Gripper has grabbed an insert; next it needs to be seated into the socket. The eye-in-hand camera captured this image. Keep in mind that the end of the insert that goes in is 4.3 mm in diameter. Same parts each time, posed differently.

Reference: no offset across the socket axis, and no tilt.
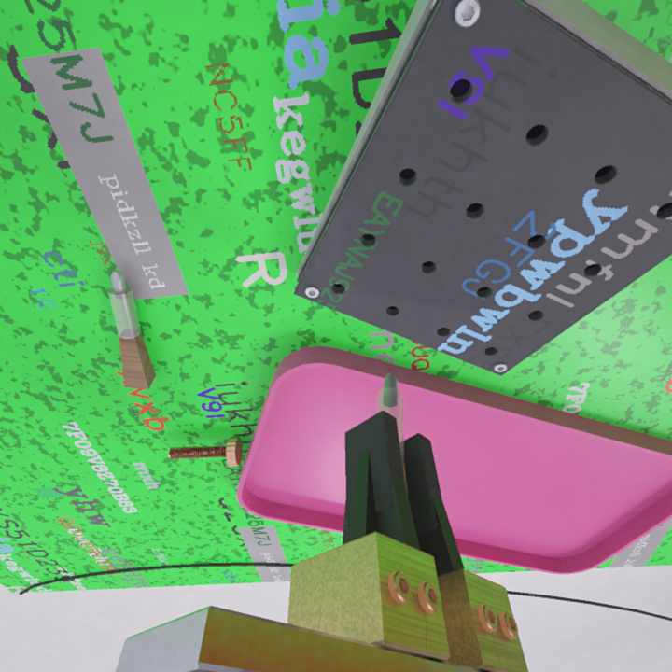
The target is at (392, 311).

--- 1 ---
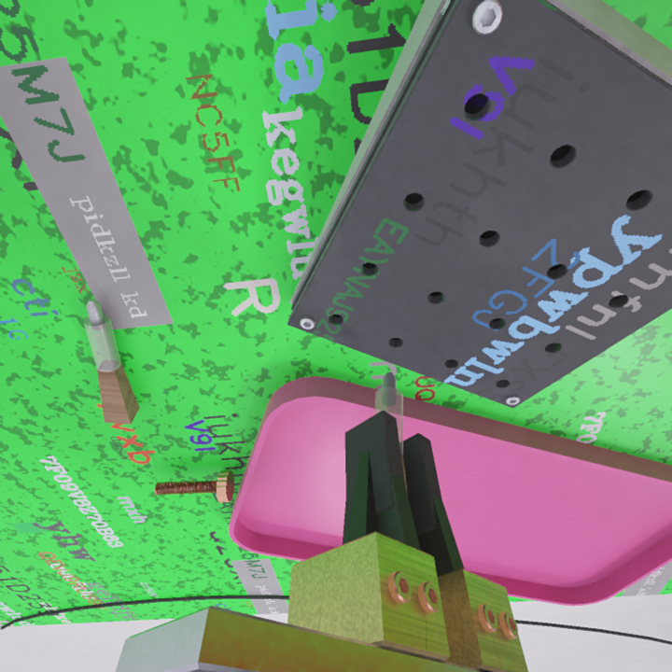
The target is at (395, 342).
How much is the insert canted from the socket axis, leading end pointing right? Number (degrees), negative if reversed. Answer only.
0

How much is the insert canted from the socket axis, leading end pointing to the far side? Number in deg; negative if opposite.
-1

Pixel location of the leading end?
(389, 373)

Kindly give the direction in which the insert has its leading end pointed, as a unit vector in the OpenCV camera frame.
[0.10, -0.76, 0.64]

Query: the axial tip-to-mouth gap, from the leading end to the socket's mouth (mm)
11.5 mm

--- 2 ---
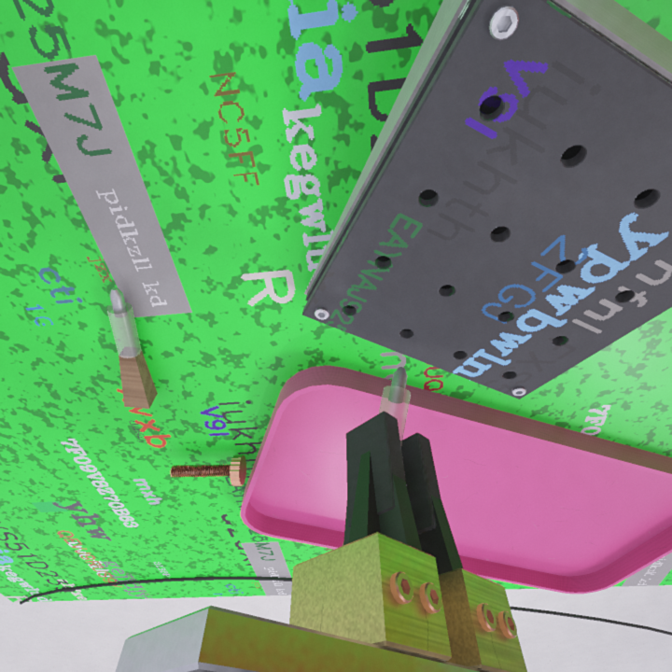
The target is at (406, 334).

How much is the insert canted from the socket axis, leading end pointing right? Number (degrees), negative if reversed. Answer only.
9

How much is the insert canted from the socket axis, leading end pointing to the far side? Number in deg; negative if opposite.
-11

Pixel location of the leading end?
(401, 368)

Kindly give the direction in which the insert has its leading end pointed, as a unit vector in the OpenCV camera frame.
[0.25, -0.86, 0.44]

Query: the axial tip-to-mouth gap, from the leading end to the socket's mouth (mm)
18.3 mm

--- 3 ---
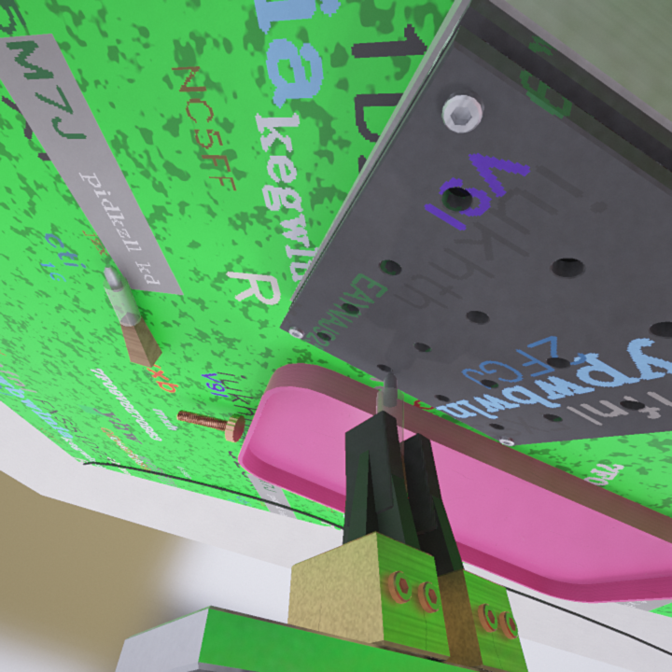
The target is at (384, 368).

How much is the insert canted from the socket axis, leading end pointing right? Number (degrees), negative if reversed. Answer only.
-14

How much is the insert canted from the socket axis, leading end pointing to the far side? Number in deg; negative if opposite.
15

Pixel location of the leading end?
(390, 374)

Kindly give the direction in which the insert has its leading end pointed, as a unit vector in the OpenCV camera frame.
[0.12, -0.76, 0.64]

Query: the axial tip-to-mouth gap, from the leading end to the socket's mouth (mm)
0.5 mm

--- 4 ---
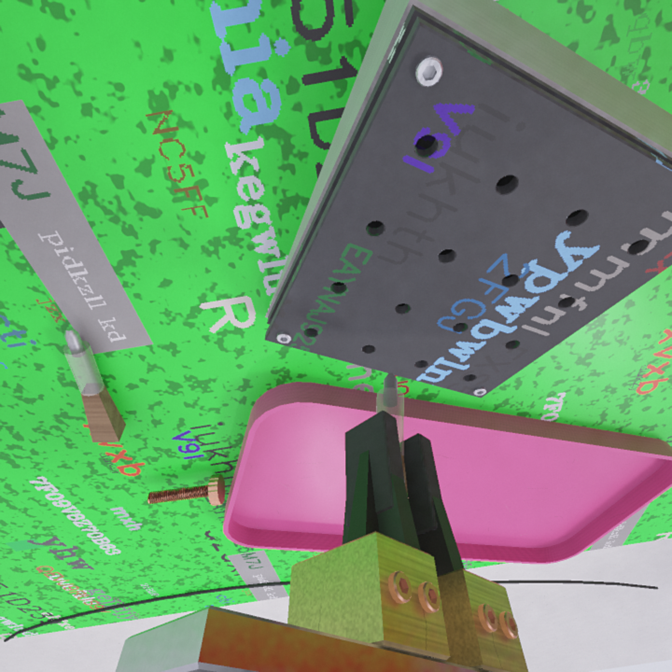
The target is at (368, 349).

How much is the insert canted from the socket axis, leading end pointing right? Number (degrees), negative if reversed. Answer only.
5

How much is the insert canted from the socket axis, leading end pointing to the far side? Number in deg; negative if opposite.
3

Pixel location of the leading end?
(390, 374)

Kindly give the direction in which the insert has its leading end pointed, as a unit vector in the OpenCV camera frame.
[0.12, -0.76, 0.64]

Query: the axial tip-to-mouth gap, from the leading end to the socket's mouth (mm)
14.7 mm

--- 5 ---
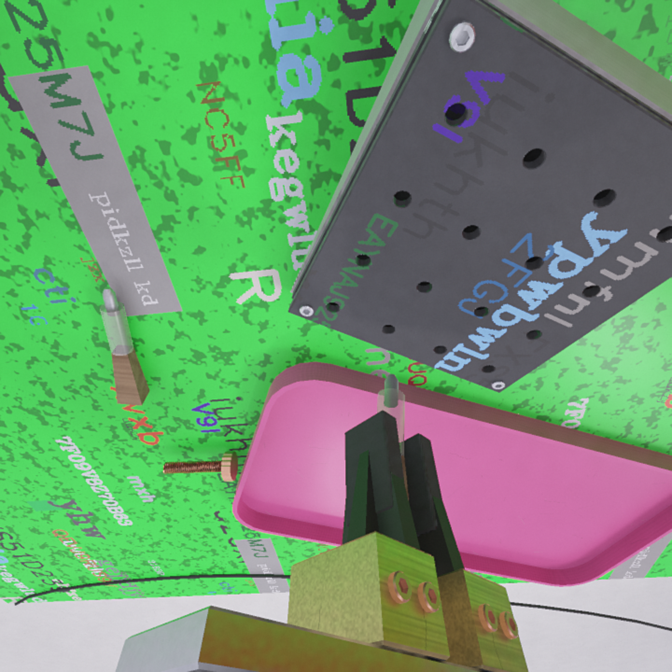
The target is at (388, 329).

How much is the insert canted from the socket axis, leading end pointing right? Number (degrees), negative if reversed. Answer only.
0

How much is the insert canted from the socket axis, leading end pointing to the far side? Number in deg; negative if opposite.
1

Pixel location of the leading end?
(391, 375)

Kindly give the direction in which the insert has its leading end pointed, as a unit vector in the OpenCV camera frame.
[0.12, -0.75, 0.65]

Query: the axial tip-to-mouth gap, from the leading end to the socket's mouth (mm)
21.9 mm
